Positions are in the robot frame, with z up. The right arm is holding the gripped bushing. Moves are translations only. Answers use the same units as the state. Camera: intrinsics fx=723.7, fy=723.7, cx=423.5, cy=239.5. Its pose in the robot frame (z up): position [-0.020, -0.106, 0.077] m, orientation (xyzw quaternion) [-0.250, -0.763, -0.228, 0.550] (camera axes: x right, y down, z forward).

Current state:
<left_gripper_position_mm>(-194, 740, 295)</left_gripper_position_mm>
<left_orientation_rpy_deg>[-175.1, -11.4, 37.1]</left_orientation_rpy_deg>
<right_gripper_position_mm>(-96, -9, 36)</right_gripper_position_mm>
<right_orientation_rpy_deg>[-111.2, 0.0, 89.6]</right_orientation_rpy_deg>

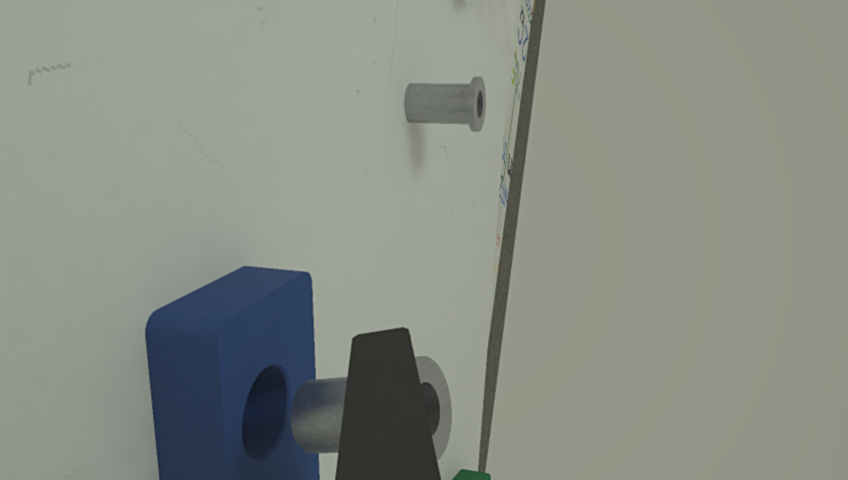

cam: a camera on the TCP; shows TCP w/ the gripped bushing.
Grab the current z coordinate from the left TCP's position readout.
295
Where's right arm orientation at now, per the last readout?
[-111.2, 0.0, 89.6]
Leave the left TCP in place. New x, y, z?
(-194, 740, 295)
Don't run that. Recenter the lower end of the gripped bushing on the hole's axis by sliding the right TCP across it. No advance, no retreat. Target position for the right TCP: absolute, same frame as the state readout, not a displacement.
(-95, -9, 36)
